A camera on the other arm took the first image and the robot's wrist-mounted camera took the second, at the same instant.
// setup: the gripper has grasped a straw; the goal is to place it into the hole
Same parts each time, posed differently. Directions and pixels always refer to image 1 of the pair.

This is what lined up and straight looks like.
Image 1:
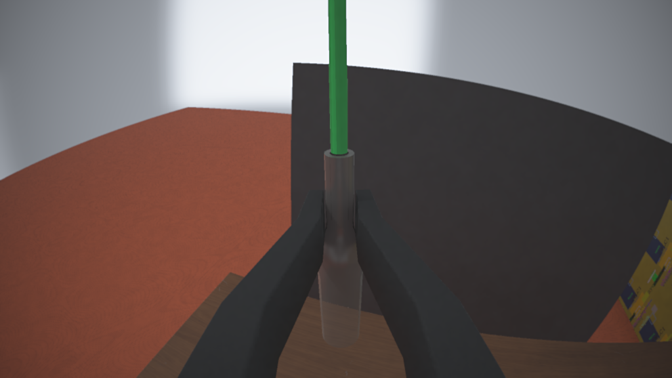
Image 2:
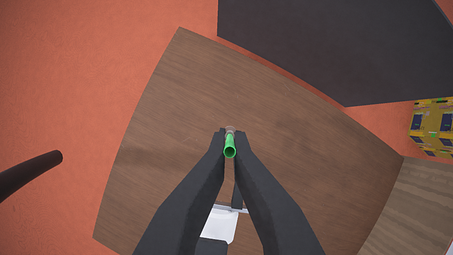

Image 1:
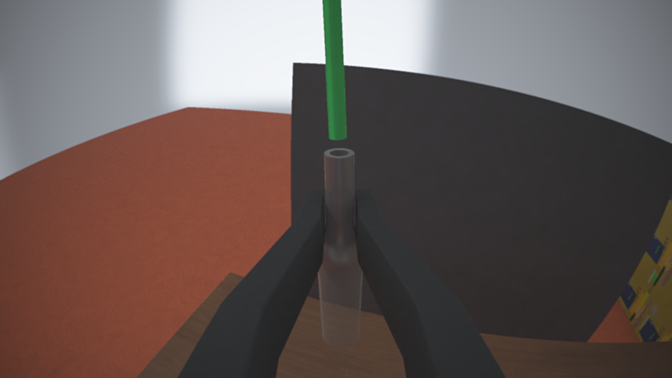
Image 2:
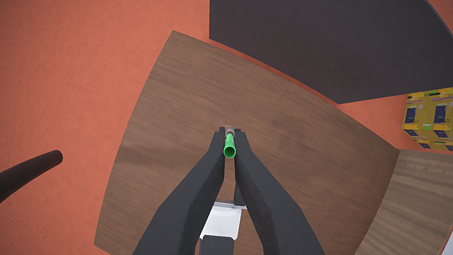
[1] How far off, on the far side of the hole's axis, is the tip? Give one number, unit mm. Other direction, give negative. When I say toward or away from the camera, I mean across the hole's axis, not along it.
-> -2
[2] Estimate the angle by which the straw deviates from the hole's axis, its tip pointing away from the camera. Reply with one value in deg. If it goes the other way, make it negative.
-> 0.9

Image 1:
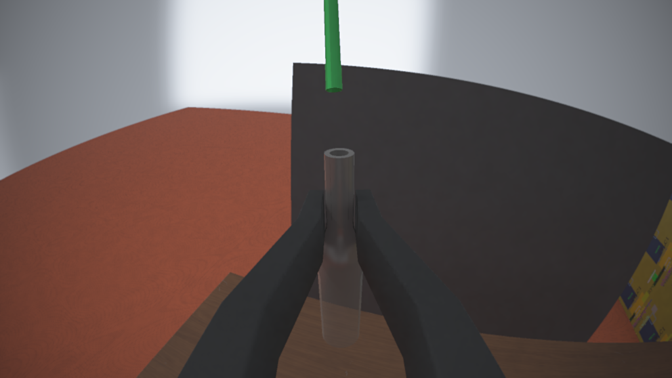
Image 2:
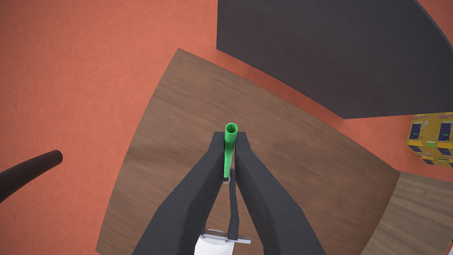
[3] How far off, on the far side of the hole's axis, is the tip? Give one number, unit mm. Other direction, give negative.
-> 11
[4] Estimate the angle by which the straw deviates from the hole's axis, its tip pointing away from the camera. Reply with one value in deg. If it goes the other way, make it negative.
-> -24.2

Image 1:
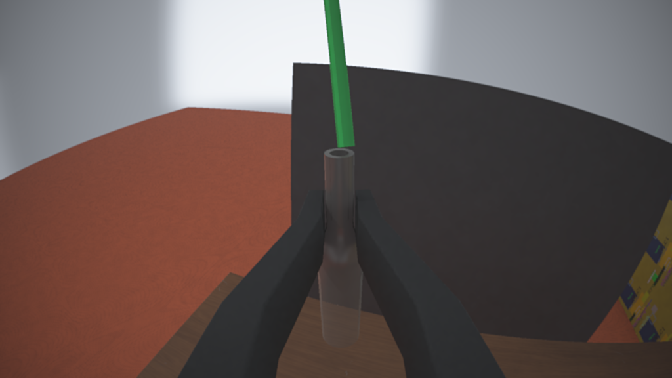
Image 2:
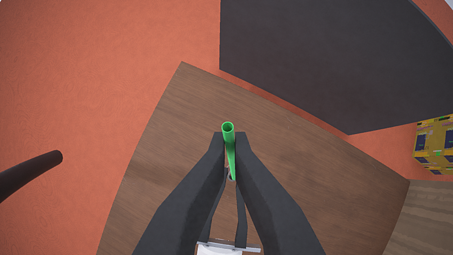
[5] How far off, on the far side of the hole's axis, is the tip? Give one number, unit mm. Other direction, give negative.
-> 0
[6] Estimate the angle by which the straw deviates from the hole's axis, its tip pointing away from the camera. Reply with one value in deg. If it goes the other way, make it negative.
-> -17.8
